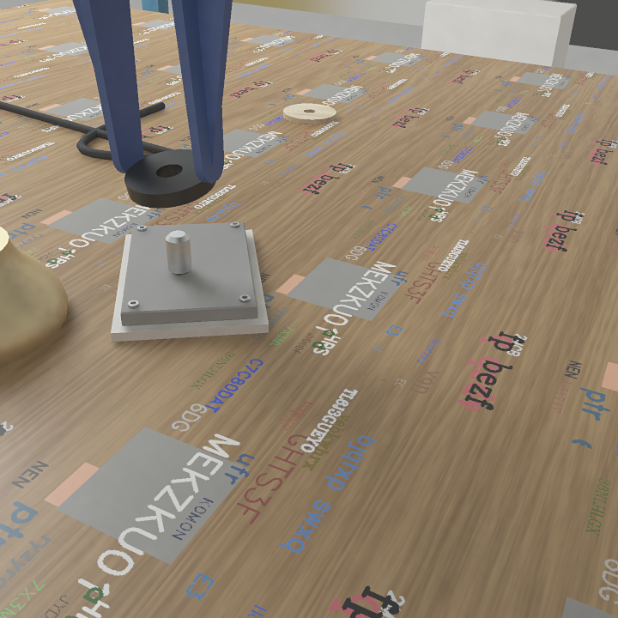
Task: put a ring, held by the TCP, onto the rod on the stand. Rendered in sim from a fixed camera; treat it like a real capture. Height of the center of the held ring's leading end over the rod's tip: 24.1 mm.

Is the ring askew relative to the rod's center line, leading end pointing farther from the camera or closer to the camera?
Farther

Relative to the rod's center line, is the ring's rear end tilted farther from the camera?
No

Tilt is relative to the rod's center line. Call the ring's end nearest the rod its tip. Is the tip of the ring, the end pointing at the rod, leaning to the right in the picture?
Yes

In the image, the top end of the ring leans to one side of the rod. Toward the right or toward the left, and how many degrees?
Toward the left, 8°

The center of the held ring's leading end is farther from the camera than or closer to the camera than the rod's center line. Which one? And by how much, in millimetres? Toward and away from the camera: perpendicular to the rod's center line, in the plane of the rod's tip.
2.2 mm farther

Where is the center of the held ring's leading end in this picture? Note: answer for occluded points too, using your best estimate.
(172, 184)

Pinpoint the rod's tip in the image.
(177, 234)

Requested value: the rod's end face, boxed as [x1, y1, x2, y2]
[169, 230, 185, 237]

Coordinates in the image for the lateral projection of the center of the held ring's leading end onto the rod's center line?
(173, 186)

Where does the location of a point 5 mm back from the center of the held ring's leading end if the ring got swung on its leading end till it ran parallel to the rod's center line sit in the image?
(172, 174)

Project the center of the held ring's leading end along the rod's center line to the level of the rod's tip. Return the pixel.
(176, 231)
